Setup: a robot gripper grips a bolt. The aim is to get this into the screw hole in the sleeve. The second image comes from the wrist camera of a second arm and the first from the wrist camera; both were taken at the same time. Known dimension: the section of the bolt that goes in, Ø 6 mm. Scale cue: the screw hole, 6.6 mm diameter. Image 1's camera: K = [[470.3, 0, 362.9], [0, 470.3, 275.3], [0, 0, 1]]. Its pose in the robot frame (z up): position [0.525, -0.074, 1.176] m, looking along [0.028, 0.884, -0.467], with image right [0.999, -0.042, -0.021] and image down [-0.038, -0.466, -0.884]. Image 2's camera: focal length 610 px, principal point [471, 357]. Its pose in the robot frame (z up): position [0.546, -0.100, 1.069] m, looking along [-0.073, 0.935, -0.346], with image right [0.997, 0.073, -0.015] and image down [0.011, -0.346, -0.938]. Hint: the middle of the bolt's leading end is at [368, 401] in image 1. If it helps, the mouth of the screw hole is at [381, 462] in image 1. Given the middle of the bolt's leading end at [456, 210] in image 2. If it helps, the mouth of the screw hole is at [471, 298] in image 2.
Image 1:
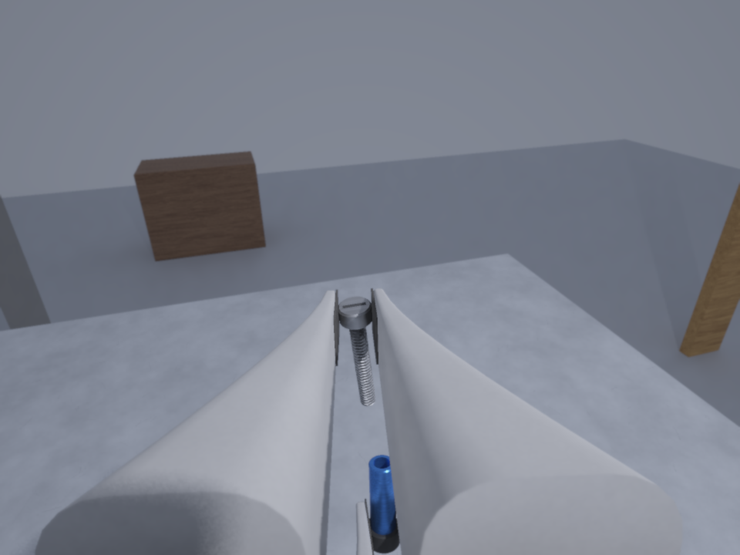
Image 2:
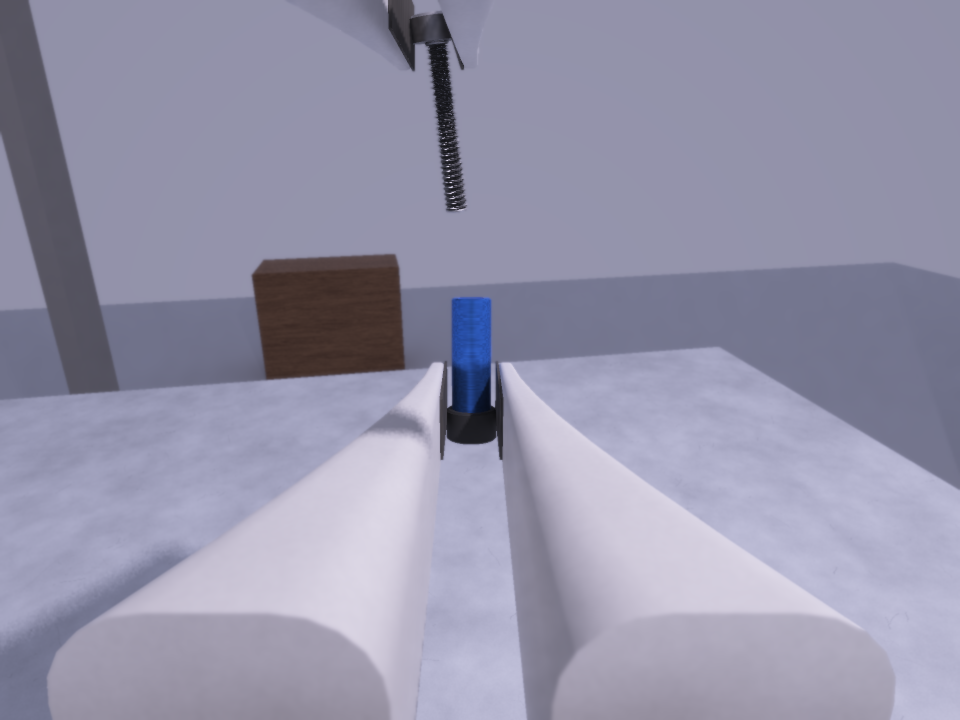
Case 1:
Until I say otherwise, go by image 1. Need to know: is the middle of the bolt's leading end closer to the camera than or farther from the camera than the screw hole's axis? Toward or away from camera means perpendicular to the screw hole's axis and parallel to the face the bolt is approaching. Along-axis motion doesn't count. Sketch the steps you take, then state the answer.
Image 1: tip at [368, 401], screw hole at [381, 462]
Image 2: tip at [456, 210], screw hole at [471, 298]
Let g be the gap along the axis, d the offset away from image 1's camera, and s the offset to the right in image 1
s ≈ -4.7 mm
In image 1 it looks 22.0 mm out along the axis: 0.79 g + 0.61 d + 0.01 s = 22.0
In image 2 it looks 22.8 mm out along the axis: 1.0 g + 0.05 d - 0.01 s = 22.8
Solving: g = 22.4 mm, d = 7.1 mm
Answer: farther
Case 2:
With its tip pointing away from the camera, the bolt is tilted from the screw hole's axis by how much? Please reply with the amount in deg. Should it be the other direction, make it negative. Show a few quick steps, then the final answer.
If it were straight, the bolt would be seen about 59° from end-on
It's seen about 43° from end-on
Its back end leans 59 - 43 = 16° closer to the camera, so its tip points farther from the camera
Answer: +16
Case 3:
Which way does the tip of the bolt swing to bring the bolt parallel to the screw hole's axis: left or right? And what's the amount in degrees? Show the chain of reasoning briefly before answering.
Tip at [368, 401]
30 mm back along its center line: [359, 341]
If it were straight, that would be at [366, 328]
The difference has a component of 6.5 px left
At about 2.81 px/mm, that's 6.5 / 2.81 = 2.3 mm
Its back end leans asin(2.3 / 30) = 4° that way, so its tip points right
Answer: 4° left
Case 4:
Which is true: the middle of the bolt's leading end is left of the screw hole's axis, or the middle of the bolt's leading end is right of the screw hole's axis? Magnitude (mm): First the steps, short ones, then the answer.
Tip at [368, 401], screw hole at [381, 462]
Gap along the axis ≈ 22.4 mm
Pushed straight in, it lands at [369, 451]
Its miss has a component of 12.0 px left
Scale that way ≈ 2.58 px/mm
Offset = 12.0 / 2.58 = 4.7 mm
Answer: 4.7 mm left
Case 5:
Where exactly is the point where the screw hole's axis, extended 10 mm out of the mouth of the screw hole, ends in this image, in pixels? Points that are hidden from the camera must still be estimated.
[381, 440]
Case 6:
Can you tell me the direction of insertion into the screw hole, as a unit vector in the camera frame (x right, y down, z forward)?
[0.03, 0.96, 0.28]
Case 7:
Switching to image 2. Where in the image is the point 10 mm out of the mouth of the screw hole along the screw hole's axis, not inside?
[471, 258]
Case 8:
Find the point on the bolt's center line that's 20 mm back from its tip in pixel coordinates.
[447, 129]
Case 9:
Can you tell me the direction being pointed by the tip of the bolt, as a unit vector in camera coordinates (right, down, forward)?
[0.11, 0.91, 0.41]
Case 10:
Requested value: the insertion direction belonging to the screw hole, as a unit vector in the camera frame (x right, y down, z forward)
[0.00, 0.99, 0.15]
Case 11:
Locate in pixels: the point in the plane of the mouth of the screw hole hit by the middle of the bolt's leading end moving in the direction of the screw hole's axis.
[457, 296]
